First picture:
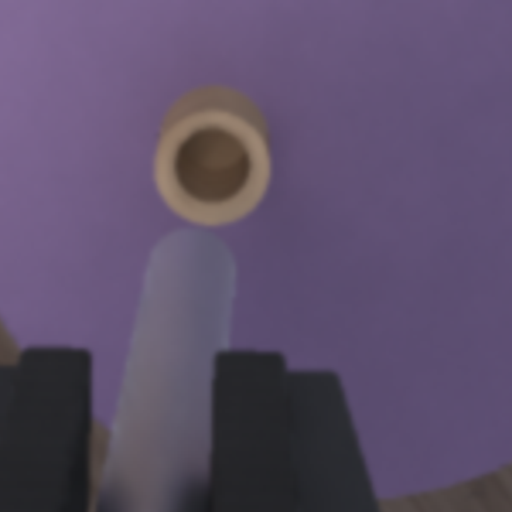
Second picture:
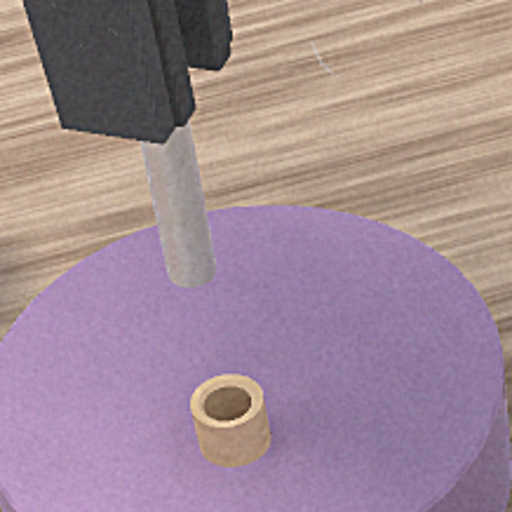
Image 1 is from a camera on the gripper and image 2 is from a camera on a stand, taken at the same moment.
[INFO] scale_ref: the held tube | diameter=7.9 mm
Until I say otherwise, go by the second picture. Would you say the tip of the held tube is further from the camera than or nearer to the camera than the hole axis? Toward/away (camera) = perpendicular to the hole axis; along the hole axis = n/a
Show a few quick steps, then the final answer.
The second picture: tip at (192, 270), hole at (226, 400)
The first picture: tip at (191, 270), hole at (212, 168)
Let g be the gap along the axis, d the offset away from the second picture's camera, and s the offset to the right in the second picture
s ≈ -1.1 mm
In the second picture it looks 21.4 mm out along the axis: 0.71 g + 0.71 d = 21.4
In the first picture it looks 9.1 mm out along the axis: 0.31 g - 0.53 d + 0.79 s = 9.1
Solving: g = 30.9 mm, d = -0.7 mm
Answer: nearer
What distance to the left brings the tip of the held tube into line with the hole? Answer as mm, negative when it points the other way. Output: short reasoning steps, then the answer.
Tip at (192, 270), hole at (226, 400)
Gap along the axis ≈ 30.9 mm
Pushed straight in, it lands at (221, 404)
Its miss has a component of 6.5 px to the left
Scale that way ≈ 5.93 px/mm
Offset = 6.5 / 5.93 = 1.1 mm
Answer: -1.1
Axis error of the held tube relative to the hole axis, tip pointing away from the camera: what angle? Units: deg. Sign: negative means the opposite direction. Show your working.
Tip at (192, 270)
20 mm back along its center line: (173, 176)
If it were straight, that would be at (171, 173)
The difference has a component of 3.2 px nearer to the camera
At about 4.25 px/mm, that's 3.2 / 4.25 = 0.8 mm
Its rear end leans asin(0.8 / 20) = 2° that way, so its tip points further from the camera
Answer: 2
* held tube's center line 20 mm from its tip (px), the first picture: (175, 372)
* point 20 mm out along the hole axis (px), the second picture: (208, 315)
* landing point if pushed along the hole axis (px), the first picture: (201, 162)
